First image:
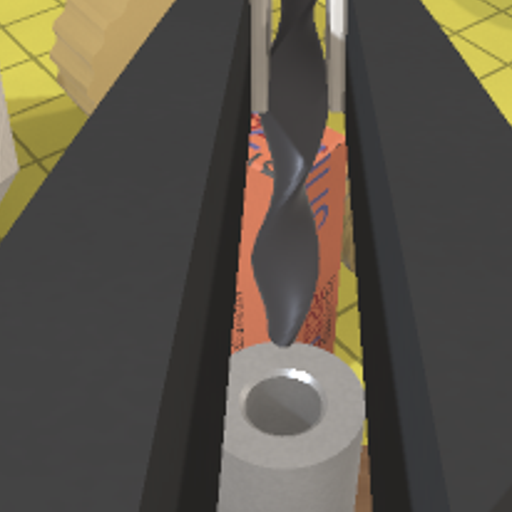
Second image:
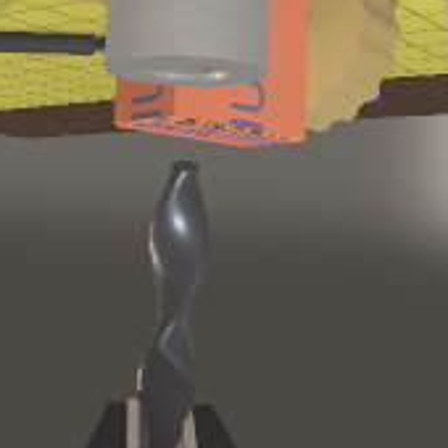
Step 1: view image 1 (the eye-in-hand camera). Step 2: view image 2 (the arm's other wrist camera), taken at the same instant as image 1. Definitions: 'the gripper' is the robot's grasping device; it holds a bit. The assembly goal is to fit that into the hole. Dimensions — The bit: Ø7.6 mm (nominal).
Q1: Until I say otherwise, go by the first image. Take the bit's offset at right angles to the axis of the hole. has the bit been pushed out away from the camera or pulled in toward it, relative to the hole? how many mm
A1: pushed out away from the camera, 1.8 mm
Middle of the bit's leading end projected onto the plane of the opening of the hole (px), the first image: (280, 390)
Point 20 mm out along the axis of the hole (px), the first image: (286, 287)
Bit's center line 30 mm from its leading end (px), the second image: (164, 398)
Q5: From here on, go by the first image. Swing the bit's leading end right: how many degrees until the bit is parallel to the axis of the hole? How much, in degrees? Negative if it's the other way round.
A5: 1
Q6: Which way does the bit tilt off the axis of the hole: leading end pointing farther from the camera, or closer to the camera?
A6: Closer
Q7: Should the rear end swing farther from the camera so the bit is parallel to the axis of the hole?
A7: No
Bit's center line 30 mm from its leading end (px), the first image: (294, 79)
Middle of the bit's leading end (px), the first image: (282, 330)
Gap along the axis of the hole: 11.1 mm
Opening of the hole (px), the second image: (186, 72)
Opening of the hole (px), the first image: (283, 402)
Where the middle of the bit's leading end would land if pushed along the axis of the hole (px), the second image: (188, 75)
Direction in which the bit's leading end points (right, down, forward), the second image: [0.05, -0.97, -0.25]
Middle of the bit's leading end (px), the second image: (184, 165)
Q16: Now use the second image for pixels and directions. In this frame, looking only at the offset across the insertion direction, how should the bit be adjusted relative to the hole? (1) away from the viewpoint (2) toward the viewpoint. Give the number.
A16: 2
